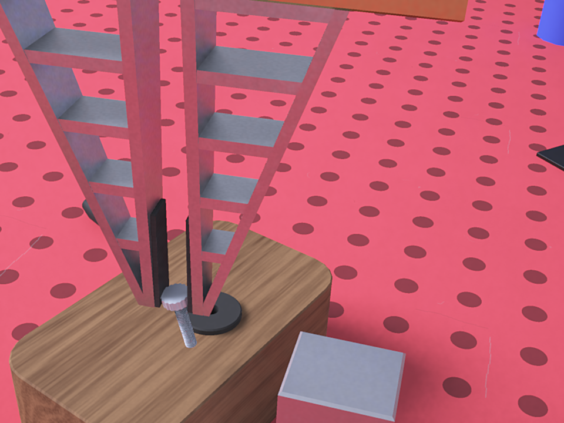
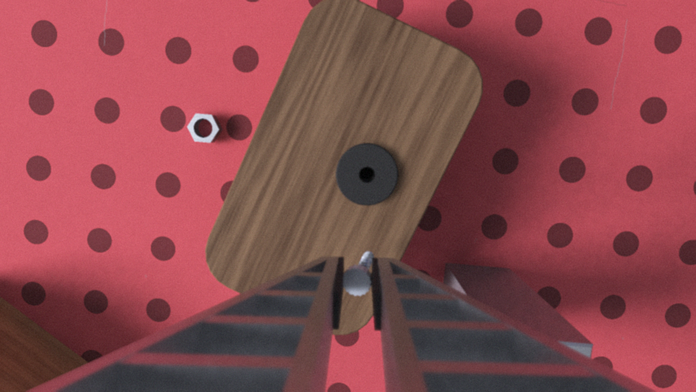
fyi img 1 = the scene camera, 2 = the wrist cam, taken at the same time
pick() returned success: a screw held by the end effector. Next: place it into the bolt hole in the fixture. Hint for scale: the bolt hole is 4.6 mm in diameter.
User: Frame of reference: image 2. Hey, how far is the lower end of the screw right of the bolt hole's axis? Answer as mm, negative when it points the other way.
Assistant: 0.5

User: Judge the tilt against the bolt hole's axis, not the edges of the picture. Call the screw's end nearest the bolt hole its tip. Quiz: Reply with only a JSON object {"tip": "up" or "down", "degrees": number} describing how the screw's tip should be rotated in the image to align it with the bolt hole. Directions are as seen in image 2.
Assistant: {"tip": "down", "degrees": 6}

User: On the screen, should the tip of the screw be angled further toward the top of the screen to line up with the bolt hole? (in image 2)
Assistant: No

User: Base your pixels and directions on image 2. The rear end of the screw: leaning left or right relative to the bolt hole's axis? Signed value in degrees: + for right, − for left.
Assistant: -11

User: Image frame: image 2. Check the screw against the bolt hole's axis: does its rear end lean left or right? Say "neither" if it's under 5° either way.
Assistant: left

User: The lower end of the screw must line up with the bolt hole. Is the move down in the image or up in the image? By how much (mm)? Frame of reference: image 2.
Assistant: 21.9 mm up

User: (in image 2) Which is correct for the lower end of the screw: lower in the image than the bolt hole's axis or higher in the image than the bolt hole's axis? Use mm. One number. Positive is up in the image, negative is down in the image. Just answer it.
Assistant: -21.9
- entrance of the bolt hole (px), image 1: (210, 309)
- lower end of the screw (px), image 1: (191, 344)
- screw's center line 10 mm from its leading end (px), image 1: (182, 316)
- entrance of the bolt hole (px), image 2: (367, 174)
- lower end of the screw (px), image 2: (368, 256)
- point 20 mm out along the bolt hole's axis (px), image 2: (368, 181)
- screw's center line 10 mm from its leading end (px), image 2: (362, 270)
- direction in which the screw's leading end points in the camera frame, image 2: [0.21, -0.23, 0.95]
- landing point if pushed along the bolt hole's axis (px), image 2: (368, 250)
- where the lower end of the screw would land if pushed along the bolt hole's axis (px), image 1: (191, 362)

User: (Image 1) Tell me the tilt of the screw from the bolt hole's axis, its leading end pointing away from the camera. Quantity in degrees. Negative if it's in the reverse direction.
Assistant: 3
